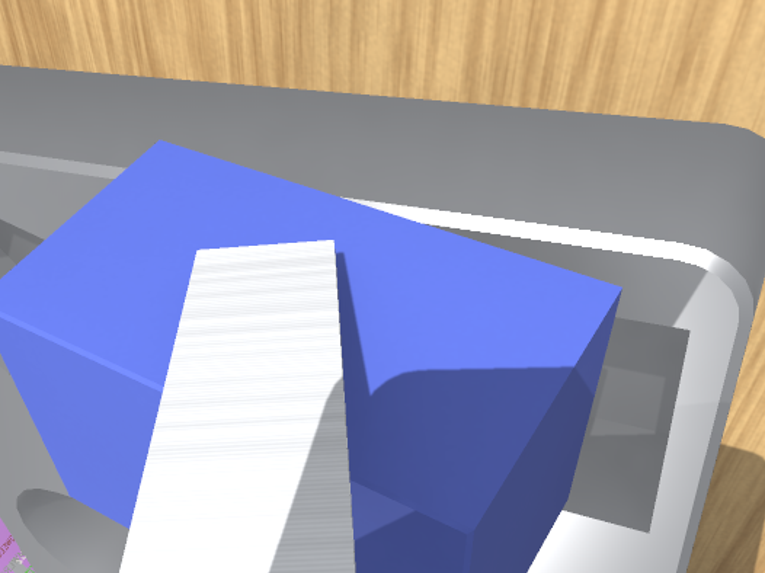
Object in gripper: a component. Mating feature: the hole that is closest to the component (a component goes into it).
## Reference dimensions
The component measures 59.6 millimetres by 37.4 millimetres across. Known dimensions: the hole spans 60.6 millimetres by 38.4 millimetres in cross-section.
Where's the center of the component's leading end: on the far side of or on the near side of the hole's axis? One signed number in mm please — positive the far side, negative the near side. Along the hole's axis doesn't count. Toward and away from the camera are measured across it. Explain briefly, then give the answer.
Leading end at (369, 320), hole at (441, 393)
Gap along the axis ≈ 5.3 mm
Pushed straight in, it lands at (385, 295)
Its miss has a component of 57.6 px to the near side
Scale that way ≈ 4.98 px/mm
Offset = 57.6 / 4.98 = 11.6 mm
Answer: -11.6
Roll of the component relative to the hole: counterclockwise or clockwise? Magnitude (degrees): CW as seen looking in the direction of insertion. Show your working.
Across its leading end, its midline runs from (190, 253) to (589, 404)
Matched to the hole, that would run from (194, 269) to (592, 386)
So it's rolled about 6° clockwise
Answer: Clockwise, 6°
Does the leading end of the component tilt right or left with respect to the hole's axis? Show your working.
Leading end at (369, 320)
10 mm back along its center line: (328, 371)
If it were straight, that would be at (336, 372)
The difference has a component of 7.8 px left
At about 8.07 px/mm, that's 7.8 / 8.07 = 1.0 mm
Its tail end leans asin(1.0 / 10) = 6° that way, so its leading end points right
Answer: Right
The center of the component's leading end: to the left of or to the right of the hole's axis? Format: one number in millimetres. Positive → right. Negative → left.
-13.3
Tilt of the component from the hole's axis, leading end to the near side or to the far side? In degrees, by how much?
Near side, 4°
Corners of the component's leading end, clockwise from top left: (165, 141), (619, 286), (566, 493), (210, 342)
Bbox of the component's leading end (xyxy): [165, 141, 619, 493]
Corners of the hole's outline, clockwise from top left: (231, 250), (690, 330), (649, 533), (277, 434)
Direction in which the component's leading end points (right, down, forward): [0.55, -0.69, 0.47]
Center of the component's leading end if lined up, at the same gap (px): (428, 418)
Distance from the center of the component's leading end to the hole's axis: 17.6 mm
